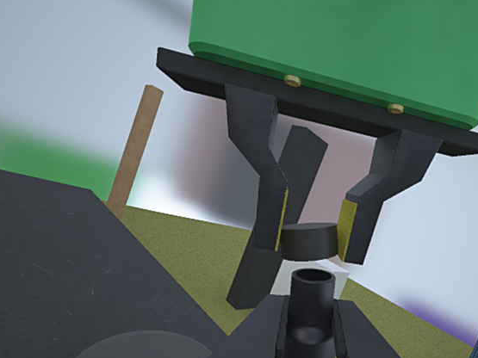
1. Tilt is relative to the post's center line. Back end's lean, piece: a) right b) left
b

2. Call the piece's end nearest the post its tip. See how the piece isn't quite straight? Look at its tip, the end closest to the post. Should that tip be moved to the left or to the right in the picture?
Left

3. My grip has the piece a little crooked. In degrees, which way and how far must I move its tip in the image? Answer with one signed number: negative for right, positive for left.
9°

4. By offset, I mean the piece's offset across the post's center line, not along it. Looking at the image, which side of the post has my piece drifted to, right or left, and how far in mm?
Left, 2 mm

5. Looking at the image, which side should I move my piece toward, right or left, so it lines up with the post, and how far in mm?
Right, 2 mm

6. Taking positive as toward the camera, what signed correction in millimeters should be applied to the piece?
+4 mm

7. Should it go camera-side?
Yes.

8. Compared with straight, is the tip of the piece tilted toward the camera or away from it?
The tip is tilted 2° toward the camera.

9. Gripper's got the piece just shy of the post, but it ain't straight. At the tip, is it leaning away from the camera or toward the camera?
Toward

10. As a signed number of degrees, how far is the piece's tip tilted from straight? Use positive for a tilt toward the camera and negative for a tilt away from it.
+2°
